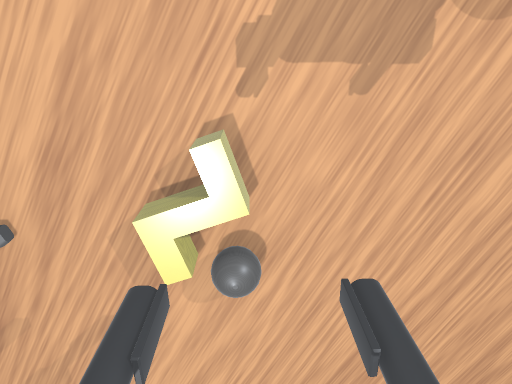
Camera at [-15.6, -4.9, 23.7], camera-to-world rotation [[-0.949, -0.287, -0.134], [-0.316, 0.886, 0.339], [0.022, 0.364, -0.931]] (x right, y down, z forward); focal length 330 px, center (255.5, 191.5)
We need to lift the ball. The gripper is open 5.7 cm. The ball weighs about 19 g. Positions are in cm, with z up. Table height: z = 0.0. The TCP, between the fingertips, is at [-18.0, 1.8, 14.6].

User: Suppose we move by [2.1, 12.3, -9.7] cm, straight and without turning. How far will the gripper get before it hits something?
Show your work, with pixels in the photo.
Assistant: Path of the gripper's tip: [254, 291] to [171, 331]
Height above the table: 14.6 cm to 5.0 cm
Nothing is in the way.
Answer: All the way
